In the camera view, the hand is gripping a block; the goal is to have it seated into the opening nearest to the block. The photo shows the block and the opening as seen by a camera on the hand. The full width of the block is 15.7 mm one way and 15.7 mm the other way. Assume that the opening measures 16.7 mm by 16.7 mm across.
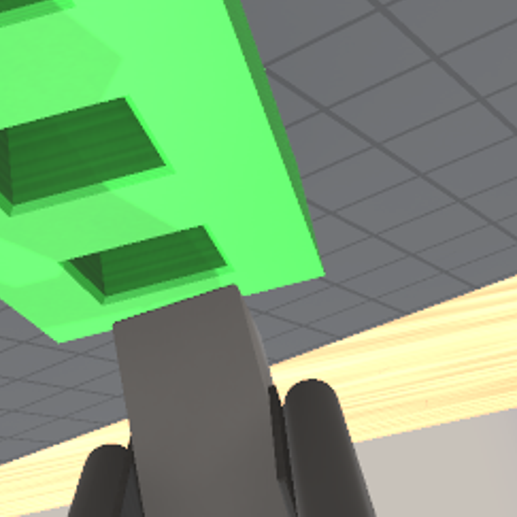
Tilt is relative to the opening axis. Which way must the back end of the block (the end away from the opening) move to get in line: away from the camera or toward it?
Away from the camera

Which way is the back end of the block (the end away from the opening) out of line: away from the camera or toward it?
Toward it

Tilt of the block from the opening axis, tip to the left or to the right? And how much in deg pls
Left, 2.7°

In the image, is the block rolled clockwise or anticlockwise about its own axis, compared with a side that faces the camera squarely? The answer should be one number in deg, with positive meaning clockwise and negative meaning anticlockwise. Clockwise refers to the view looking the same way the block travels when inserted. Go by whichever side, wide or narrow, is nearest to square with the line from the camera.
-8.0

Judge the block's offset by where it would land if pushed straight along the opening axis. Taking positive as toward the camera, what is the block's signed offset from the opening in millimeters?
-5 mm

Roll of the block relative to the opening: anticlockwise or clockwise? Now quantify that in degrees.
Clockwise, 0.9°
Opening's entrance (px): x=151, y=267
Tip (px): x=188, y=326
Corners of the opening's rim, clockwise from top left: x=65, y=262, x=201, y=227, x=228, y=271, x=106, y=302
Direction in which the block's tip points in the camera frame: [-0.23, -0.72, 0.66]
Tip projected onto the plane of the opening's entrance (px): x=180, y=275
